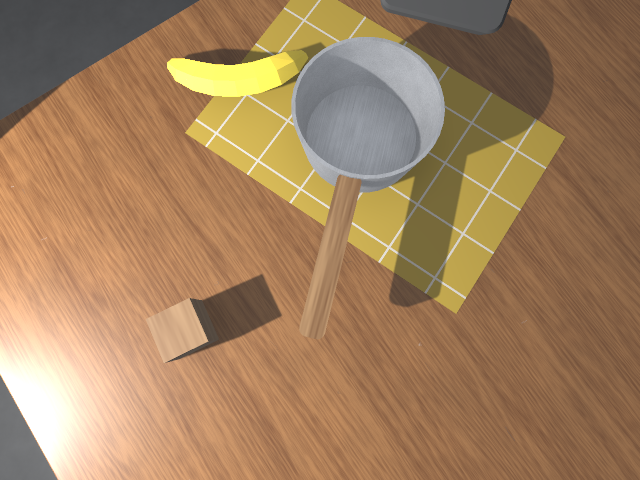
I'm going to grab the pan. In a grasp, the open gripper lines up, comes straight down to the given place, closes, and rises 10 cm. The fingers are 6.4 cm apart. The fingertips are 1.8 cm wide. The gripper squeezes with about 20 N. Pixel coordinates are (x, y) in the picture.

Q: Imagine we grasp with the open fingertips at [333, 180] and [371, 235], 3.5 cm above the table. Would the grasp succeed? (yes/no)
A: no
